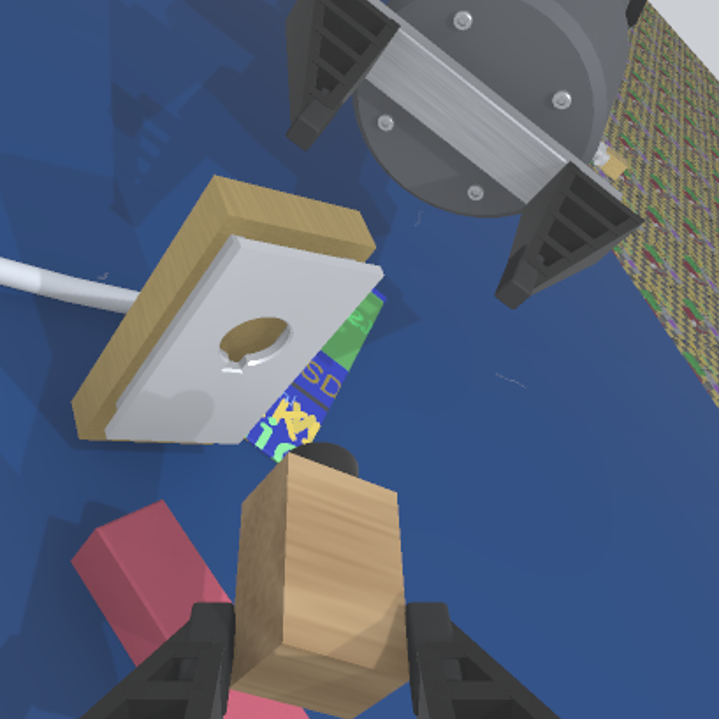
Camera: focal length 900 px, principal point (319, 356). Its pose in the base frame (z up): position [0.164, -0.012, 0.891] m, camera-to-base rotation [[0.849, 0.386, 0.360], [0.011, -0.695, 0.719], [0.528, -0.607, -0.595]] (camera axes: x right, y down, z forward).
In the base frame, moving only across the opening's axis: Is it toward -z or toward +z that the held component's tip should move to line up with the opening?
-z

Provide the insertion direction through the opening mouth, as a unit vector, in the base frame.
[-0.38, 0.92, 0.00]

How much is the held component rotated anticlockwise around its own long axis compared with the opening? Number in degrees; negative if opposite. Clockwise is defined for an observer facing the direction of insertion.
1

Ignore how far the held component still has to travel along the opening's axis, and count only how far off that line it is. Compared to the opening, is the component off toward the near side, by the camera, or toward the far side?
Toward the near side, 4 mm.

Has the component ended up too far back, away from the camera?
No

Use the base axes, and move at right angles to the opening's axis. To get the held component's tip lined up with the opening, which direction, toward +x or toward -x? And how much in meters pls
0.000 m

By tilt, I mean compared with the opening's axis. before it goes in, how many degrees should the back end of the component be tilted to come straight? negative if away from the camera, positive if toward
-14°

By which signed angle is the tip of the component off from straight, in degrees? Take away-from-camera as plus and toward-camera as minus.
+14°

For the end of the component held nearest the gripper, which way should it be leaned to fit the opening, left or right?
right

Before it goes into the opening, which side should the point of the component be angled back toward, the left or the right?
It should be angled back toward the left.

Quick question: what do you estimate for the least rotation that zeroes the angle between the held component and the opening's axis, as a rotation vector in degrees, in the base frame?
[0, 0, 21]

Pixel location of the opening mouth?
(255, 342)

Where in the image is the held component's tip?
(319, 465)

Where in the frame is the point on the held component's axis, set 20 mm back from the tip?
(318, 564)

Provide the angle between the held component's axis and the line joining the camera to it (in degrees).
52

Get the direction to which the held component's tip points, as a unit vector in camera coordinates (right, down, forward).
[0.00, -0.71, 0.71]

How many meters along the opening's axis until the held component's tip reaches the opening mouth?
0.032 m

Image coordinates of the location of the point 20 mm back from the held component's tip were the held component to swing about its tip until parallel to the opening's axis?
(356, 569)
